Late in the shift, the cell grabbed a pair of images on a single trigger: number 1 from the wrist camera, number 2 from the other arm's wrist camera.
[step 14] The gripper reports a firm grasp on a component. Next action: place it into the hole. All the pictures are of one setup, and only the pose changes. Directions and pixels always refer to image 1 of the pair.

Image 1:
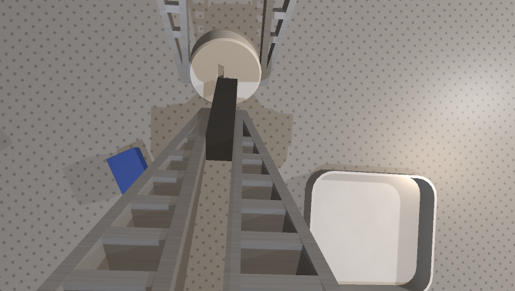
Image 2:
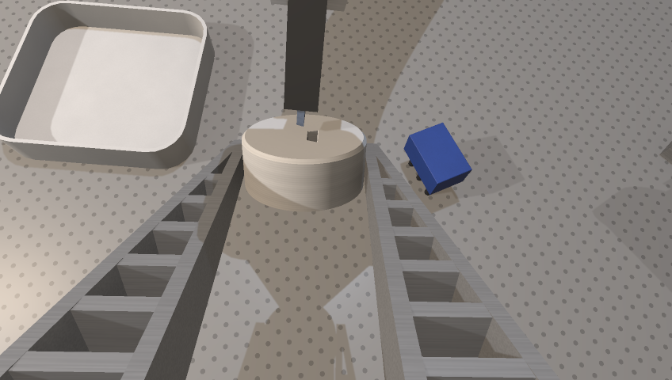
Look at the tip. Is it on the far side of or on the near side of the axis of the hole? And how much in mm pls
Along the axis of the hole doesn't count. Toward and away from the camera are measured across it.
5 mm to the far side
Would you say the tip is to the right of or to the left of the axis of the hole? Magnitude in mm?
4 mm right
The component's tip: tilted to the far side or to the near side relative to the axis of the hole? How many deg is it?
4 degrees to the far side
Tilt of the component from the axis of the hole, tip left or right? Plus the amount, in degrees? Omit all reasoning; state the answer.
4 degrees right
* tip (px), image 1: [227, 84]

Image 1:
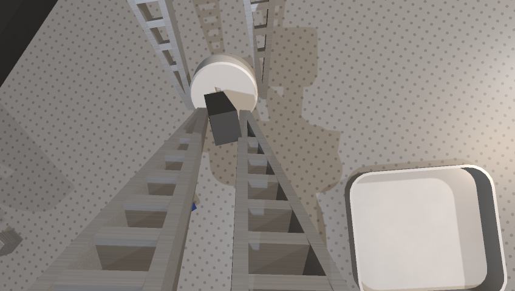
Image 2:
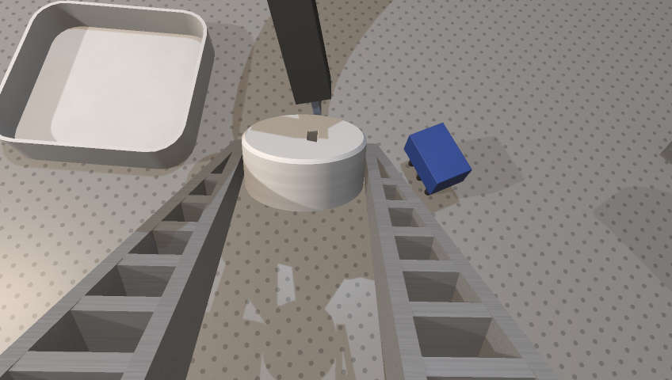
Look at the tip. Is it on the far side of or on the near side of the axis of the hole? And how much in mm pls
0 mm
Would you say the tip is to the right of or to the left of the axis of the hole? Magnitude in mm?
1 mm left
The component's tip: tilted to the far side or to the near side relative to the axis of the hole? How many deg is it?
18 degrees to the far side
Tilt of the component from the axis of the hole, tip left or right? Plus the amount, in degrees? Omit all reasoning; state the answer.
6 degrees left
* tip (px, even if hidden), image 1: [214, 101]

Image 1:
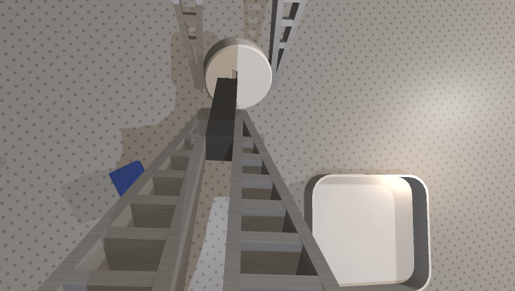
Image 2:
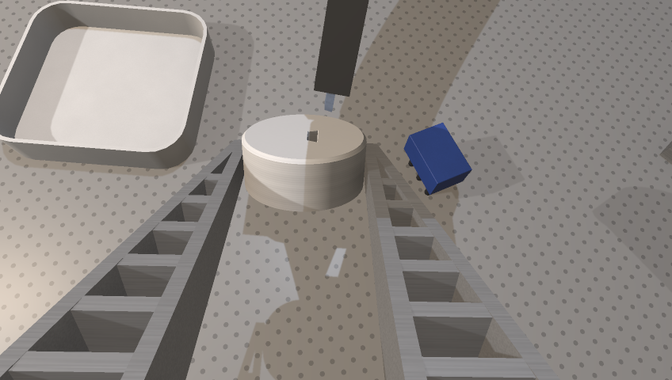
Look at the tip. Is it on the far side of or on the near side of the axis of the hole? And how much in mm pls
1 mm to the near side
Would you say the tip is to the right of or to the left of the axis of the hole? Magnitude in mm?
4 mm left
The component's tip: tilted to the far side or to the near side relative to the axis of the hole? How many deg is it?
2 degrees to the far side
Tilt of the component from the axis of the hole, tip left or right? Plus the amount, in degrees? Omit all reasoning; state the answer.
8 degrees right
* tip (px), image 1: [227, 84]

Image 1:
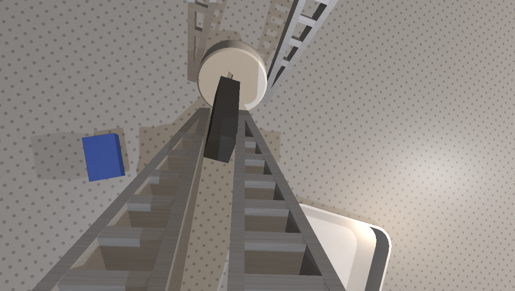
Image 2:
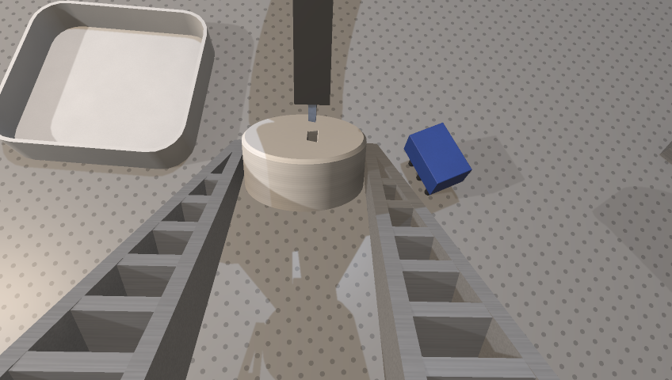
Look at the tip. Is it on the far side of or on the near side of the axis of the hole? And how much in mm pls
0 mm
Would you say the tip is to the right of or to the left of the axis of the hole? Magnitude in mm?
0 mm
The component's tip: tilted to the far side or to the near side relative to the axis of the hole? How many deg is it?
0 degrees
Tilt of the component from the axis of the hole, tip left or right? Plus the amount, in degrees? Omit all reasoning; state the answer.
0 degrees
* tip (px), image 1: [227, 84]

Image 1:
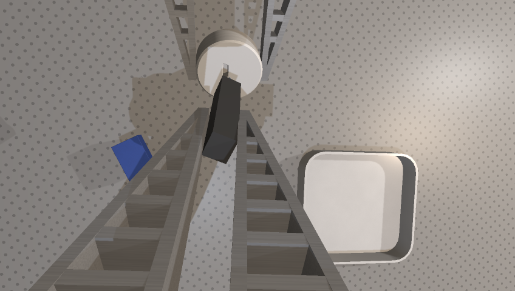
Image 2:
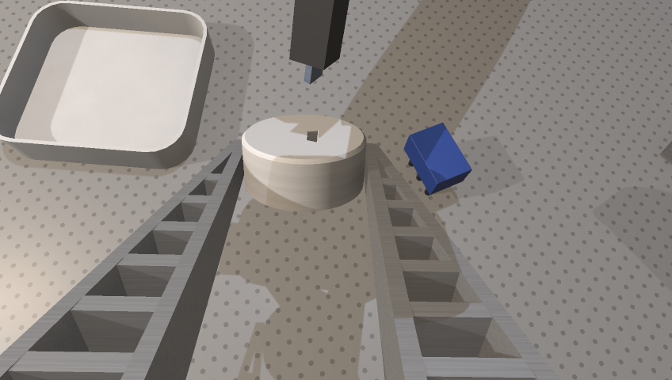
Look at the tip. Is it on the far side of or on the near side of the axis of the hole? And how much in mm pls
2 mm to the near side
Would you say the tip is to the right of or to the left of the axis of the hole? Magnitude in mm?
0 mm
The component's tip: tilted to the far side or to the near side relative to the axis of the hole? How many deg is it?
9 degrees to the far side
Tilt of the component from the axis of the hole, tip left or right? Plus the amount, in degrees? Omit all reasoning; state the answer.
6 degrees right
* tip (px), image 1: [228, 84]
